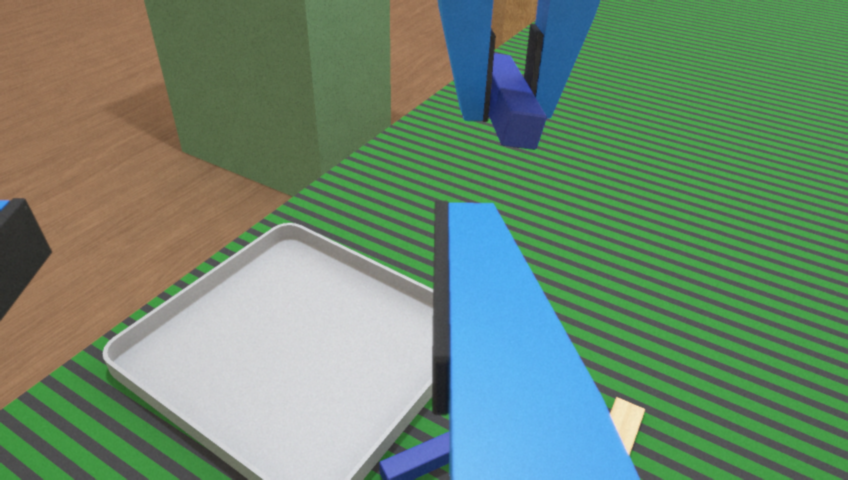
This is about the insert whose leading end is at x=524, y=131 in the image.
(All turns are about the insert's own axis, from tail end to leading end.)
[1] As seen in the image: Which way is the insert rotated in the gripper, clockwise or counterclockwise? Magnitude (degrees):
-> 10 degrees clockwise

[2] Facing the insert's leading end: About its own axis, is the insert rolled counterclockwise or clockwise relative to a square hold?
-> clockwise

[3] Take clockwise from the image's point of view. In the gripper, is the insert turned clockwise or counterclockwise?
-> clockwise

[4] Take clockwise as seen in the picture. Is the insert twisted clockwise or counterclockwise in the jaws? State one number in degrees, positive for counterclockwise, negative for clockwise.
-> -10
